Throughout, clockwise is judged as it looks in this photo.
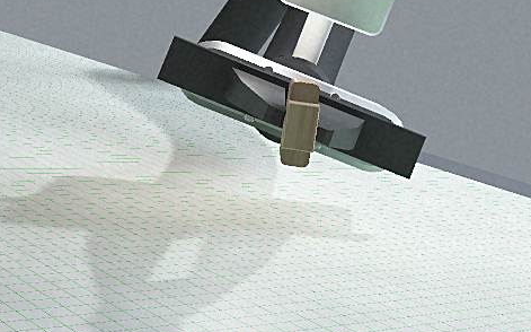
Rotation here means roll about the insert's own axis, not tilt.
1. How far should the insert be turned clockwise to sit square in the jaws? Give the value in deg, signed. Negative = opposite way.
13
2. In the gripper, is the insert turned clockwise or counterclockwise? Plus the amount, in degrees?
Counterclockwise, 13°
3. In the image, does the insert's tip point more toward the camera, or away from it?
Toward
